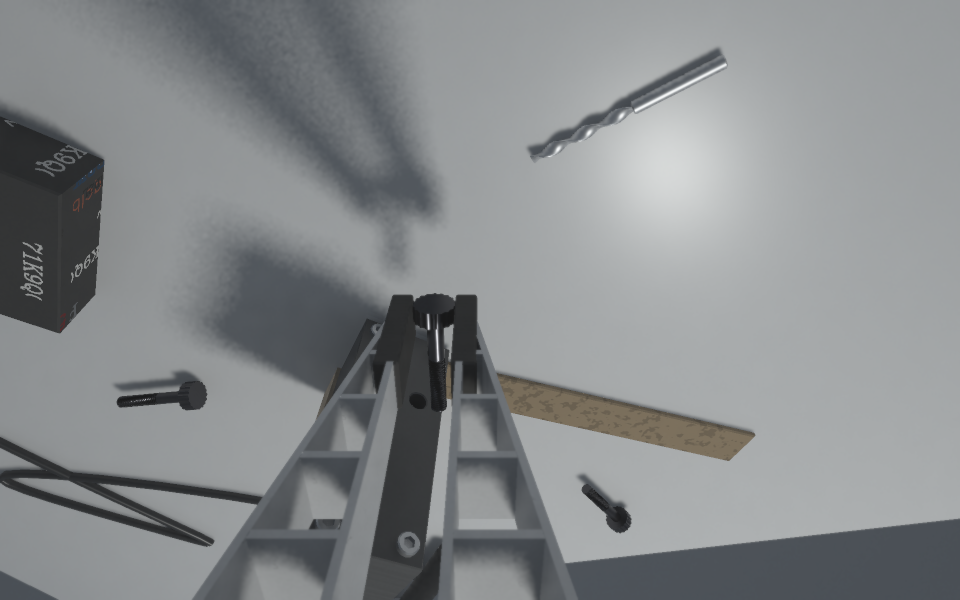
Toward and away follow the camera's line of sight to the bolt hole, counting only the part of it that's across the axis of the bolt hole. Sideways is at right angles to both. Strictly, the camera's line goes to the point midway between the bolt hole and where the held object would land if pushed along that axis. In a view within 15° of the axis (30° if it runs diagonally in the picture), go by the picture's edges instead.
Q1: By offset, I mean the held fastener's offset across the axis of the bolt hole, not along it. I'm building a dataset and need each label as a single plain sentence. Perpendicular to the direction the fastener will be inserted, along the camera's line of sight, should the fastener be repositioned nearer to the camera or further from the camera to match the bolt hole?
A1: It should be repositioned further from the camera.
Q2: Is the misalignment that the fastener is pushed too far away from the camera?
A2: No
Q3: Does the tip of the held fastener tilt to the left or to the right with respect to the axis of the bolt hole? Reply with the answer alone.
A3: Right
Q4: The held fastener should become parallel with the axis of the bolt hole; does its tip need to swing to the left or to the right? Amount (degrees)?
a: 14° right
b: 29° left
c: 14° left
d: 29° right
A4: b
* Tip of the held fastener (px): [439, 407]
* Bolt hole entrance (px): [418, 400]
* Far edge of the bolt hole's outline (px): [422, 395]
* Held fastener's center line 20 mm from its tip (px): [436, 353]
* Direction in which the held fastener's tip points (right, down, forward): [0.00, 0.87, 0.49]
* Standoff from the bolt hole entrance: 15.9 mm
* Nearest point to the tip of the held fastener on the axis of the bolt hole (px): [437, 373]
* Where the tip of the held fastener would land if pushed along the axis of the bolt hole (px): [419, 434]
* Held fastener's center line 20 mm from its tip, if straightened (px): [467, 368]
